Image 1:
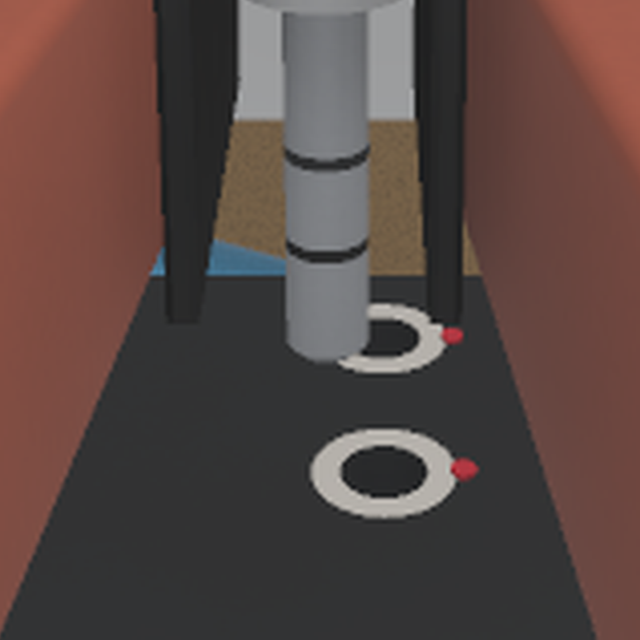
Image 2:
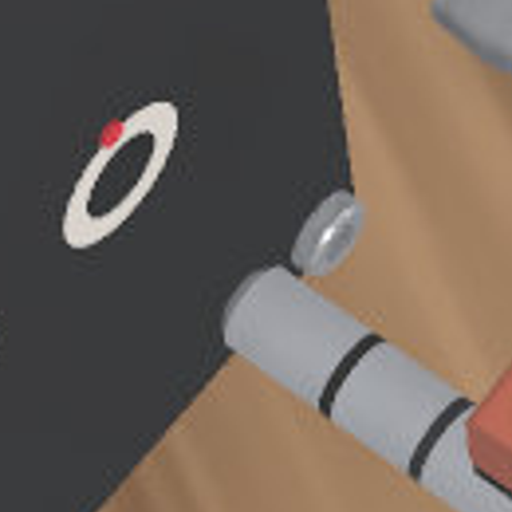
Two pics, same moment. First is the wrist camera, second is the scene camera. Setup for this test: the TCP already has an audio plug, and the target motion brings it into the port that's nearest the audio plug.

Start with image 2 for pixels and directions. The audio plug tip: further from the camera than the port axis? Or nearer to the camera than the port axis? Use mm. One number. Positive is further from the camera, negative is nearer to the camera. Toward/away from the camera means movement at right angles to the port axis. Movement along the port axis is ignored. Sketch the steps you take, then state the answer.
Image 2: tip at (243, 298), port at (120, 174)
Image 1: tip at (328, 347), port at (384, 471)
Let g be the gap along the axis, d the offset away from image 2's camera, and s the offset downward in image 2
s ≈ 2.0 mm
In image 2 it looks 11.4 mm out along the axis: 0.93 g + 0.36 d = 11.4
In image 1 it looks -4.4 mm across the axis (right is positive): -0.96 d - 0.3 s = -4.4
Solving: g = 10.7 mm, d = 4.0 mm
So: +4.0
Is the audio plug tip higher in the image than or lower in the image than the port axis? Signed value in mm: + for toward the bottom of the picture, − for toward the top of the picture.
+2.0
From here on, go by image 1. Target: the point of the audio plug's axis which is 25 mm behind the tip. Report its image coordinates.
(325, 47)
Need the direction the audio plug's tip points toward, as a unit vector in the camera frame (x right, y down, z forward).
[0.00, 0.95, 0.31]
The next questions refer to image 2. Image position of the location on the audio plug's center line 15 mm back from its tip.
(419, 424)
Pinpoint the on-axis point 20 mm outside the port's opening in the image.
(355, 341)
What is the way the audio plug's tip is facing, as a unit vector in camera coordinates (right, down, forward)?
[-0.79, -0.55, 0.27]
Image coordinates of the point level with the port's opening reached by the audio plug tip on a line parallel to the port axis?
(120, 211)
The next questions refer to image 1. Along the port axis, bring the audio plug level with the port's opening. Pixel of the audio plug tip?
(328, 465)
